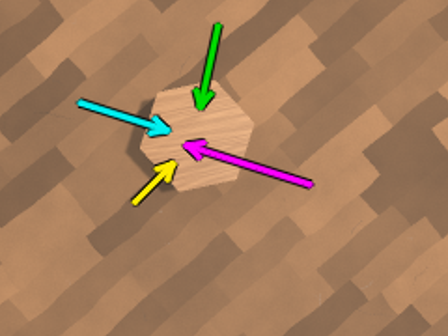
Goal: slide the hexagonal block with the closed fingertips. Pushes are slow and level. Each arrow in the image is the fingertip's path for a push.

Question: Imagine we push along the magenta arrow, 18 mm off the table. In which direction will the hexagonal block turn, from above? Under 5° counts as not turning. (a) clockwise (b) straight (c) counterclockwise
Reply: a
